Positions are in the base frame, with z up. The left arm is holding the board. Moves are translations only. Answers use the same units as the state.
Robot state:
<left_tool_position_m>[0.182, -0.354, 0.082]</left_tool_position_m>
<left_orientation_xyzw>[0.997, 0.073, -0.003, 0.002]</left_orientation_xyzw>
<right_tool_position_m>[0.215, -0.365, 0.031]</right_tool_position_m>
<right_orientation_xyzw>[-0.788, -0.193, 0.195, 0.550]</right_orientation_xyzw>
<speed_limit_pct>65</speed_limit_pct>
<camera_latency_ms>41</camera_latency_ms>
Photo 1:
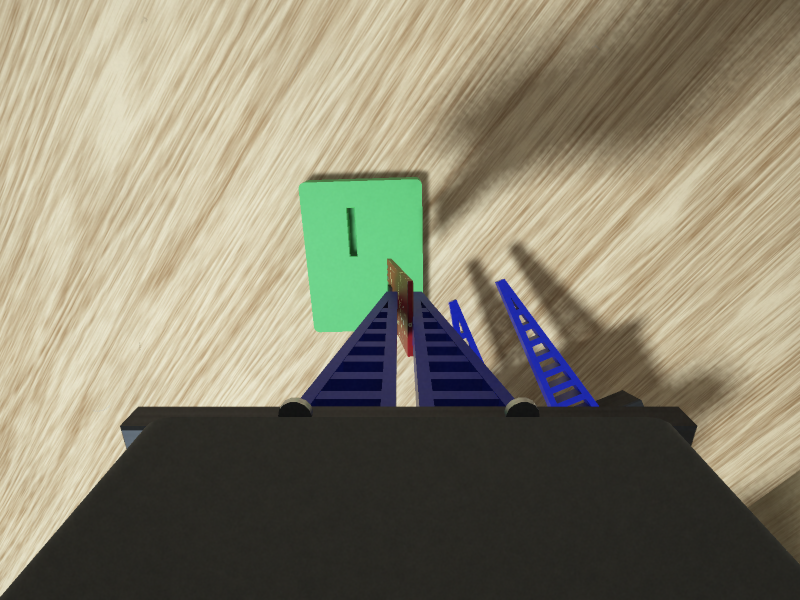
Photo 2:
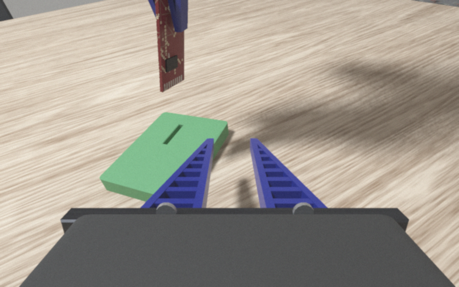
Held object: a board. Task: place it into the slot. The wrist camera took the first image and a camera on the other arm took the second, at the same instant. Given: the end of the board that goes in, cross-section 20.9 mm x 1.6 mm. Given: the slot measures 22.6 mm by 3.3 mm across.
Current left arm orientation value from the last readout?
[0.997, 0.073, -0.003, 0.002]
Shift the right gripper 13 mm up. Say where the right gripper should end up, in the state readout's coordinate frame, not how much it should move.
[0.215, -0.365, 0.044]
